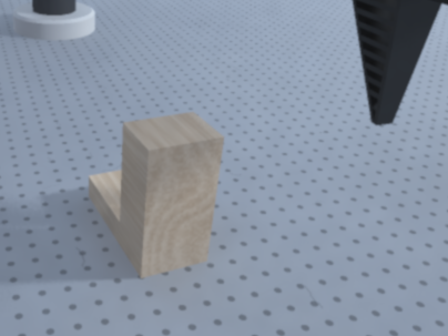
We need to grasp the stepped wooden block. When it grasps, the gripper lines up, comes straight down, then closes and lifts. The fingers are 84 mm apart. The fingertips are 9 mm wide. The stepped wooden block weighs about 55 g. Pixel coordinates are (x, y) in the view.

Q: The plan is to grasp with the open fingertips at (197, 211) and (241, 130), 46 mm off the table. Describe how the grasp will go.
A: It slips out as the fingers close.
